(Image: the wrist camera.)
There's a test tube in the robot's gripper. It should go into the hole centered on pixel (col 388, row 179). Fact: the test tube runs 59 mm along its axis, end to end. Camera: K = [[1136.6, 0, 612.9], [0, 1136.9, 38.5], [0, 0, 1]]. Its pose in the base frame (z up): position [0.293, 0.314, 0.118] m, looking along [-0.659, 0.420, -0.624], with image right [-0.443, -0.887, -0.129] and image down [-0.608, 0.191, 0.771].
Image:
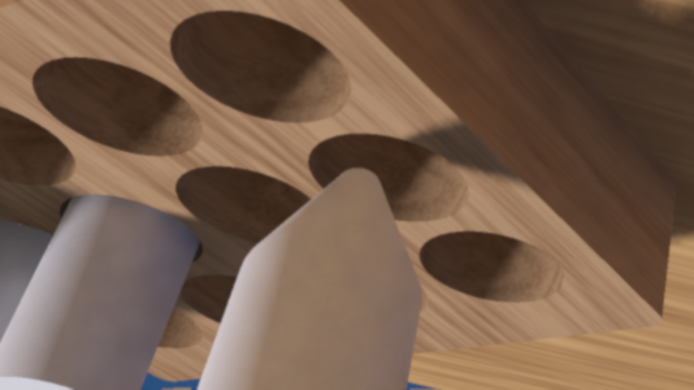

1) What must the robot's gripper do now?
Swing the test tube's back end 2.1° to the left and 18.5° further from the camera, pivoting on its tip. Move the test tube 4.0 mm to the right and 11.4 mm further from the camera. Then push it straight in.
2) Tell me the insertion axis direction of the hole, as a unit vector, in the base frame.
[0.00, 0.00, -1.00]
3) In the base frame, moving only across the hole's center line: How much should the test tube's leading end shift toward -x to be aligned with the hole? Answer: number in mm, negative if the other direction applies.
10.9
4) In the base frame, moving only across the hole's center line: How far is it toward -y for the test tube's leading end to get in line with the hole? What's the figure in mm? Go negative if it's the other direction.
-5.2
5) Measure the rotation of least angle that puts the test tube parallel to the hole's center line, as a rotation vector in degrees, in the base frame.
[-14, -12, 0]
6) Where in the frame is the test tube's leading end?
x=359, y=183
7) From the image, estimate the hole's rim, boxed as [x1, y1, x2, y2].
[308, 133, 468, 221]
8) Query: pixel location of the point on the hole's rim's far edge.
x=376, y=216
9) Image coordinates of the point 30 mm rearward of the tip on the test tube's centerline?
x=316, y=347
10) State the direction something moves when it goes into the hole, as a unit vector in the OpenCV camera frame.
[0.13, -0.77, 0.62]
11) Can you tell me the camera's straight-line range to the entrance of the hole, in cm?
18.3 cm
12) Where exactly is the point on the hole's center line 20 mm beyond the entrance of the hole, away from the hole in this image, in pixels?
x=354, y=296
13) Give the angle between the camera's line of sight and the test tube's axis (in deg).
42.7°
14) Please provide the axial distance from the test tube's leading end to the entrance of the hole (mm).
8.2 mm
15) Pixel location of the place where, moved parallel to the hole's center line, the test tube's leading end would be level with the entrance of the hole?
x=374, y=136
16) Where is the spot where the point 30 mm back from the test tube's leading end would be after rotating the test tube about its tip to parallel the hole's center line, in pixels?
x=296, y=383
